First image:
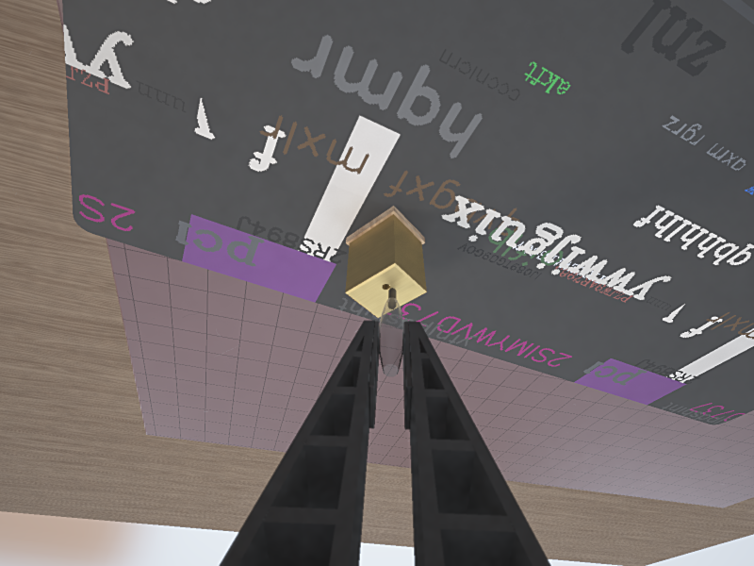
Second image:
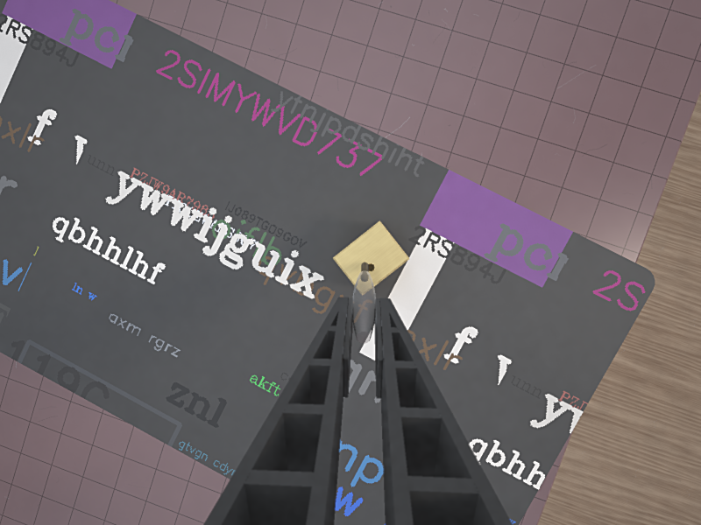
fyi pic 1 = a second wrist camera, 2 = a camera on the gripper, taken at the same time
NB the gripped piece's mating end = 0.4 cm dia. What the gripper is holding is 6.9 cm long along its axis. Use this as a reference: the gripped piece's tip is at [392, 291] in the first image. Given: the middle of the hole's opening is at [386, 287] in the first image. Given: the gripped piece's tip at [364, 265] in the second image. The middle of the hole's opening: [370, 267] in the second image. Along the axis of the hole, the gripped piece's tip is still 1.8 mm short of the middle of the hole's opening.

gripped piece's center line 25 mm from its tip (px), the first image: [391, 314]
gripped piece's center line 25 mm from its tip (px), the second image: [364, 286]
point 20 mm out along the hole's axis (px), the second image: [370, 269]
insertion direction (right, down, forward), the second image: [0.07, -0.04, 1.00]
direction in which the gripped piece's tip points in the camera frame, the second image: [0.04, -0.40, 0.91]
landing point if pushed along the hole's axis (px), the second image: [364, 265]
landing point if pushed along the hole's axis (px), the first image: [392, 288]
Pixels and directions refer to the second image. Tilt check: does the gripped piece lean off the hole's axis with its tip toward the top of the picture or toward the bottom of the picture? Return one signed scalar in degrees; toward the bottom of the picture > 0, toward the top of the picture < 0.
-22
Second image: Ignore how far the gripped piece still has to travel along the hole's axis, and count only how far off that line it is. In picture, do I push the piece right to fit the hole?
Yes
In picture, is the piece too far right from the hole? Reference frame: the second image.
No
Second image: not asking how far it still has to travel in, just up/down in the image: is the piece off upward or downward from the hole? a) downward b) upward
b
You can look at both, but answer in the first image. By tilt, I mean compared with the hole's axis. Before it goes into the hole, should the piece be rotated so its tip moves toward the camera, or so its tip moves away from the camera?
It should be rotated so its tip moves toward the camera.
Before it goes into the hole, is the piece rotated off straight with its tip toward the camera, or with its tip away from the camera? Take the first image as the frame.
It's rotated with its tip away from the camera.
